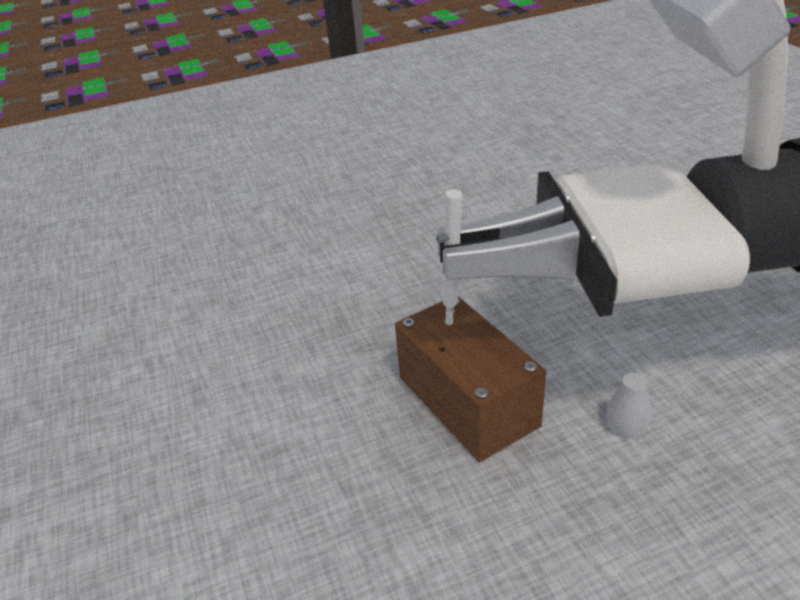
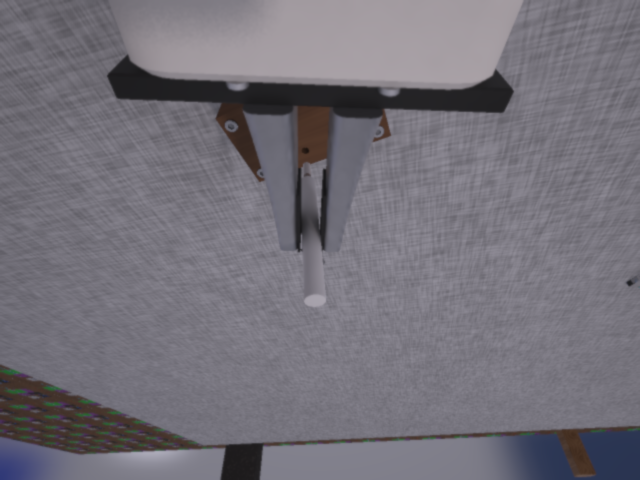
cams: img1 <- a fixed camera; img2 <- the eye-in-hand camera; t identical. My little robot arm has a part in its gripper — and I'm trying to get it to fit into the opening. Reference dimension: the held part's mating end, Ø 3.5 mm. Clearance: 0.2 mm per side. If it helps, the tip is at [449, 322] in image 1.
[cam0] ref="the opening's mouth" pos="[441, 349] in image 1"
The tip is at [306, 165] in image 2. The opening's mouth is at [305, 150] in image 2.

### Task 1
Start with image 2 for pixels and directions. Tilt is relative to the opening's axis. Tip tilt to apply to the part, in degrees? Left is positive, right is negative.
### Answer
-4°

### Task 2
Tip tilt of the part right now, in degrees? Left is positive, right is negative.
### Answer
+4°

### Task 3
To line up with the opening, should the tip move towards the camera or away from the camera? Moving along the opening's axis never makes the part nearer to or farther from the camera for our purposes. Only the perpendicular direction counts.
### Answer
away

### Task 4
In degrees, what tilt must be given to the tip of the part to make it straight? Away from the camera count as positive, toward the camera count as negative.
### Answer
-2°
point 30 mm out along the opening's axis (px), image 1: [439, 302]
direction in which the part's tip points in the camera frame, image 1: [0.02, 0.75, 0.67]
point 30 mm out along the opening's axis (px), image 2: [303, 189]
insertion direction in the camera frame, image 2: [0.00, -0.76, 0.65]
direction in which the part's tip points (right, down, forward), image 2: [-0.06, -0.73, 0.68]
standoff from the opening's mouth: 17.8 mm
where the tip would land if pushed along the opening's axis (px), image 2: [307, 143]
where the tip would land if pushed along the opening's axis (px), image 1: [450, 349]

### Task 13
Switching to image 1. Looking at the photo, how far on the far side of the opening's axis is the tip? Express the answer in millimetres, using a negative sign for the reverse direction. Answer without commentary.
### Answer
-0.4
